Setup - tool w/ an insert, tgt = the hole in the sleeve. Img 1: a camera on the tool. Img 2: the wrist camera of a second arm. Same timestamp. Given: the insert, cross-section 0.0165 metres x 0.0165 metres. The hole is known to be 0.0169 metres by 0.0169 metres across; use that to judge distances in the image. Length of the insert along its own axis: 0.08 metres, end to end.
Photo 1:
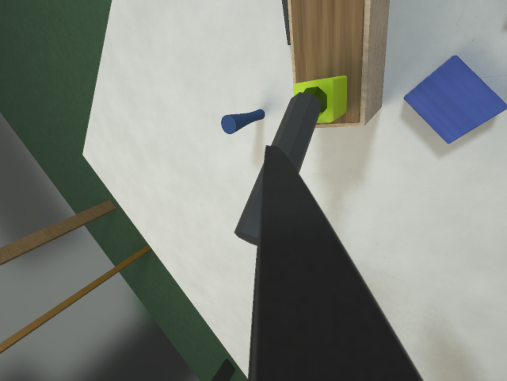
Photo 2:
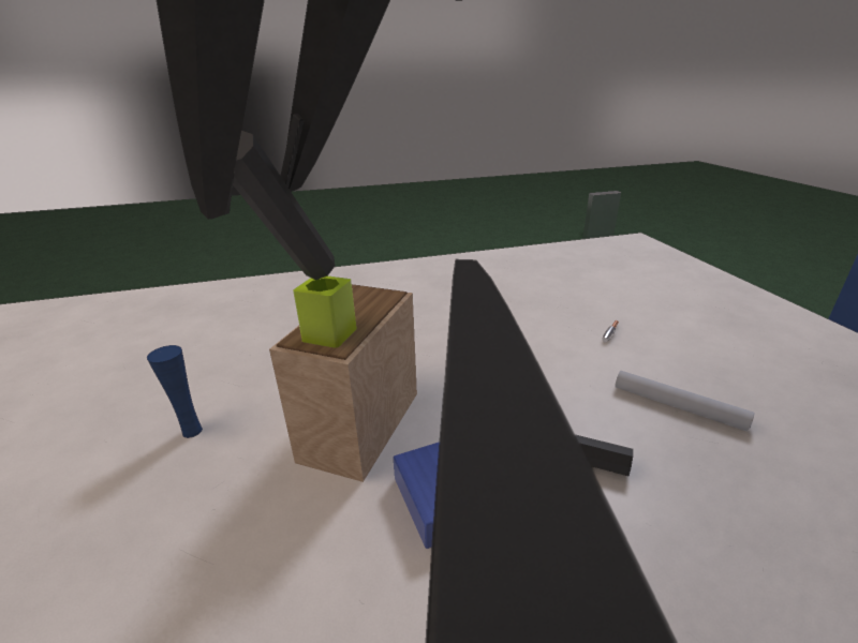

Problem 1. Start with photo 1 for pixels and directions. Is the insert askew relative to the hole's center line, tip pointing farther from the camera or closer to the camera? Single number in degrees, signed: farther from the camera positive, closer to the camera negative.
-9.3
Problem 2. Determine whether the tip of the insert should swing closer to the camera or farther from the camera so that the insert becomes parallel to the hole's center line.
Farther
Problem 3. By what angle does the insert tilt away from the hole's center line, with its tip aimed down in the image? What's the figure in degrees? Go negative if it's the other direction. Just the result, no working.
-33.5
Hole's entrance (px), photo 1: [312, 102]
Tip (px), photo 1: [305, 105]
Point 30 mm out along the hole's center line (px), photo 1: [291, 111]
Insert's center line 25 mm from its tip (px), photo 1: [292, 140]
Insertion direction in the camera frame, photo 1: [0.54, -0.41, 0.73]
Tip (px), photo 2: [319, 265]
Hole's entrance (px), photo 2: [322, 284]
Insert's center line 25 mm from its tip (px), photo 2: [298, 236]
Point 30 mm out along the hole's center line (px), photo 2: [314, 230]
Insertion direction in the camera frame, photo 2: [0.02, 0.87, 0.48]
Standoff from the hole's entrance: 10.8 mm
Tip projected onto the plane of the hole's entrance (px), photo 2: [322, 284]
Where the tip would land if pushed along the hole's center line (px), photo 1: [312, 102]
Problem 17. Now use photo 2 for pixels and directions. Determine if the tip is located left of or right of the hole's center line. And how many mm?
0.1 mm right
